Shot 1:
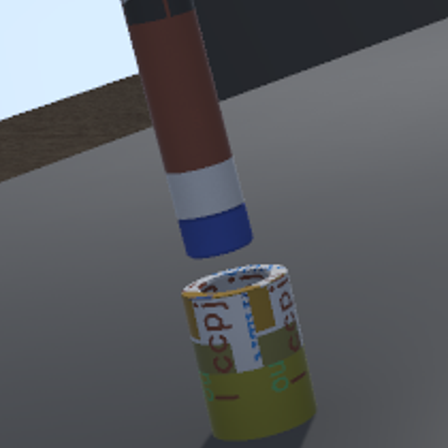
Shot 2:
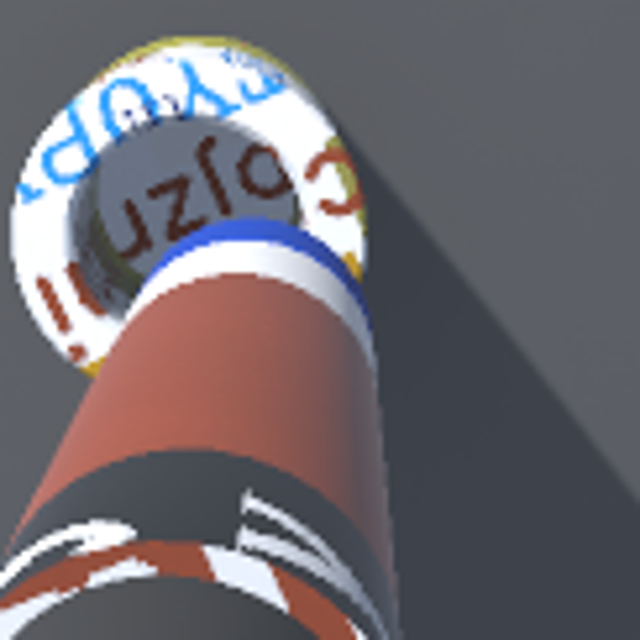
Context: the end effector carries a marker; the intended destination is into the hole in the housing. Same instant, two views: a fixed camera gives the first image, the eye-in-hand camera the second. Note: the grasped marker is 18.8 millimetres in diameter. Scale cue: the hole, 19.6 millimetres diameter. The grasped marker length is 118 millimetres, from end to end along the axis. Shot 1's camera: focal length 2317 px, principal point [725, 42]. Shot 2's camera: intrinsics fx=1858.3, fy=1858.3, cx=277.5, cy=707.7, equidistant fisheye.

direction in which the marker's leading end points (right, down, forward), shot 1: [0.21, 0.97, 0.15]
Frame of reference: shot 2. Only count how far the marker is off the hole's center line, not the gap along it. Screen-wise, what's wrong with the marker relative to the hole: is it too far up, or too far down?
It's too far down on the screen.
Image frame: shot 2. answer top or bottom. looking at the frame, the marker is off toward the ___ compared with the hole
bottom
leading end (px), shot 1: [221, 249]
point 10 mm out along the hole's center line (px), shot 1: [226, 247]
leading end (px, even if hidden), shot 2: [252, 332]
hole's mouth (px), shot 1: [234, 280]
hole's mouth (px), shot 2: [189, 236]
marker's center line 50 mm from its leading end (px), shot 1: [176, 76]
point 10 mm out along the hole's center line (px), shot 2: [186, 256]
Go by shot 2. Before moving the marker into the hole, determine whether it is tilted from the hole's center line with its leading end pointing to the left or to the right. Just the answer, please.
right
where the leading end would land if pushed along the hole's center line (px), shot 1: [229, 288]
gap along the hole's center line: 11.5 mm
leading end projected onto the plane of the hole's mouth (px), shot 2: [251, 304]
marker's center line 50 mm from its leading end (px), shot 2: [214, 530]
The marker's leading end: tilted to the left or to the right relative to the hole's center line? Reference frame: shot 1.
right
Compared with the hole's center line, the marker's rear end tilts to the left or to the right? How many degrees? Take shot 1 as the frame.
left, 2 degrees
